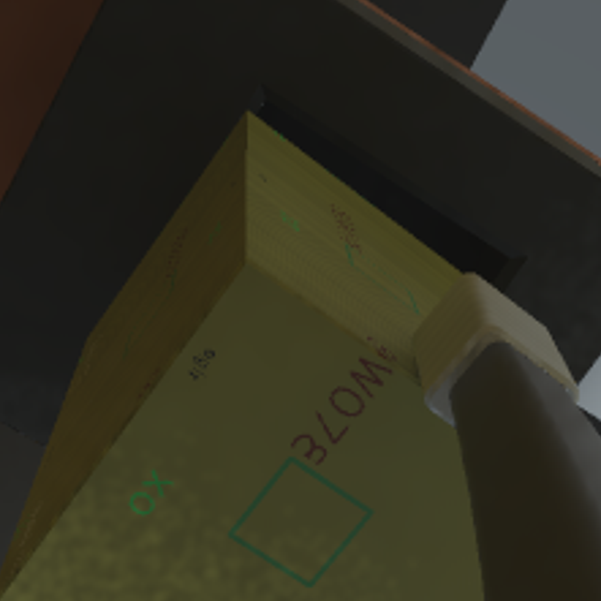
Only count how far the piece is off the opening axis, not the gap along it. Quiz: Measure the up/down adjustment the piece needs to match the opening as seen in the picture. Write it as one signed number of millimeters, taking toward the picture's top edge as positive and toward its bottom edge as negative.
-2.8 mm

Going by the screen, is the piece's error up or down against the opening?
The error is up on the screen.

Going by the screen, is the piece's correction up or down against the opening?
The correction is down on the screen.

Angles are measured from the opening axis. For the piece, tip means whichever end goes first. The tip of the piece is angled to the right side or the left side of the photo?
It is angled to the left side.

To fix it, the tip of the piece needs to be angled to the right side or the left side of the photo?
It needs to be angled to the right side.

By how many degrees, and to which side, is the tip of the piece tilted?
5° to the left

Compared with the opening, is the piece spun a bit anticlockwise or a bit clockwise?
clockwise

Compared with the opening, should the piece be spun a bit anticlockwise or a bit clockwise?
anticlockwise

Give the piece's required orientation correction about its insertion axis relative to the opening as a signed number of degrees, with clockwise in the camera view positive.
-5°

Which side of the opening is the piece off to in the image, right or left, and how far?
Left, 4.8 mm

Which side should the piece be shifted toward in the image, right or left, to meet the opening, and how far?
Right, 4.8 mm
